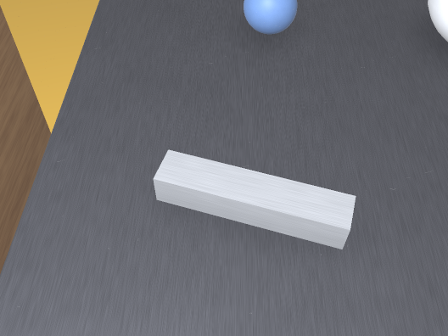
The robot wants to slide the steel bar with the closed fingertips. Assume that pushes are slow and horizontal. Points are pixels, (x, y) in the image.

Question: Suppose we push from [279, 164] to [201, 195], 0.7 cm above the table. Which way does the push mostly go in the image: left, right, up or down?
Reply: left

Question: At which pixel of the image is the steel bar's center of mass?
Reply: [252, 198]

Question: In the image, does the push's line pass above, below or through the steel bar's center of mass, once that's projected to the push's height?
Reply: Above it

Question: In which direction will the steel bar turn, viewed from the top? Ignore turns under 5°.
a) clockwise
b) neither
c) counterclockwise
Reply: c
